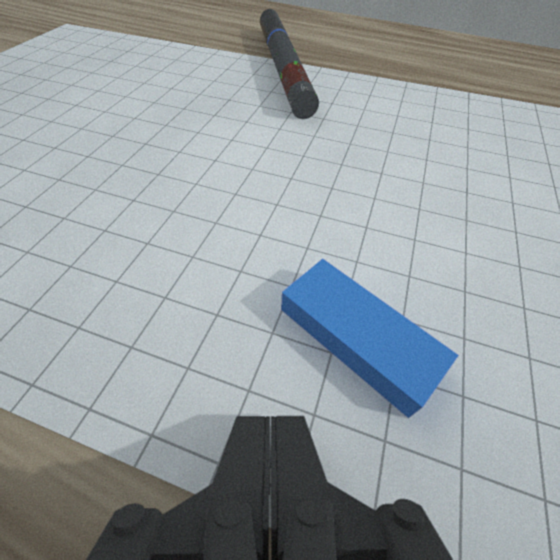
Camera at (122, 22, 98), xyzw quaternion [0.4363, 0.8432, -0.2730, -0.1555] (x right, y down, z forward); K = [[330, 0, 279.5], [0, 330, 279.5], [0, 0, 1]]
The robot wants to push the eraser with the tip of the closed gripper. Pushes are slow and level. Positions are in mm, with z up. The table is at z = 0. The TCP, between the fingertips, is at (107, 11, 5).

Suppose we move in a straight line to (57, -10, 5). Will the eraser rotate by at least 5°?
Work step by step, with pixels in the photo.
The push goes from (270, 435) to (303, 273).
In the photo, it goes mostly up.
The center of mass is at (361, 330).
The push's line passes left of the center of mass.
Pushing up, left of the center of mass, turns it clockwise.
Answer: Yes

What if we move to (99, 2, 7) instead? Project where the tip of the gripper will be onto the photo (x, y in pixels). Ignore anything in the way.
(258, 389)
